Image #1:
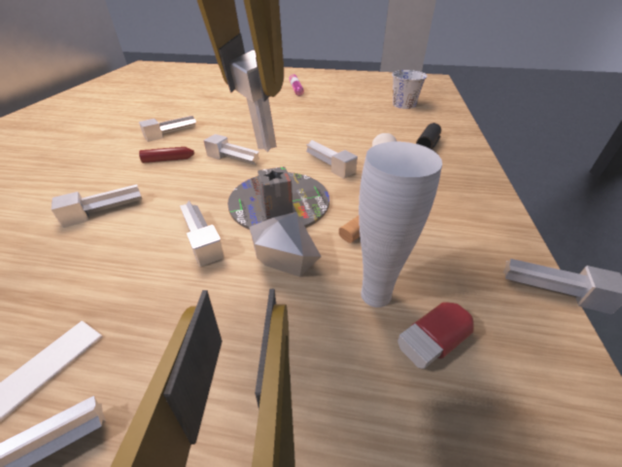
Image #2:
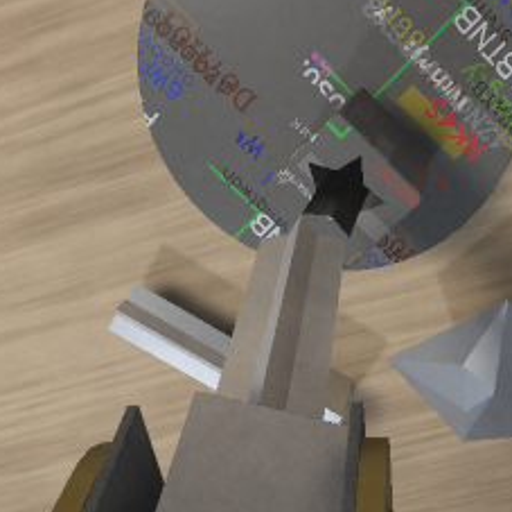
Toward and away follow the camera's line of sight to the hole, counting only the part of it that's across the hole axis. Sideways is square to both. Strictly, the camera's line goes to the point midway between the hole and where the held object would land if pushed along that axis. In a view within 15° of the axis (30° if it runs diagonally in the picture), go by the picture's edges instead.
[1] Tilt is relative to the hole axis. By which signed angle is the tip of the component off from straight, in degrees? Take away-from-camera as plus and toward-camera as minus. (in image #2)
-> -9.4°

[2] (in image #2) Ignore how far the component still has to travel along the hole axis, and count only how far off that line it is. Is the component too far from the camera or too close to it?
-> Too far from the camera, by 3.3 mm.

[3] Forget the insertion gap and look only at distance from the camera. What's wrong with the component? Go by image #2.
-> Too far from the camera.

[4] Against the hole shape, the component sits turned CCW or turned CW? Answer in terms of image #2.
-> CCW

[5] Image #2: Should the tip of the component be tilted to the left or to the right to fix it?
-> The tip should be tilted to the right.

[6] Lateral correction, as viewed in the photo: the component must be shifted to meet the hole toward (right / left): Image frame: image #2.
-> Right

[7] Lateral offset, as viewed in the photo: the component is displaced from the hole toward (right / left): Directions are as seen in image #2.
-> Left
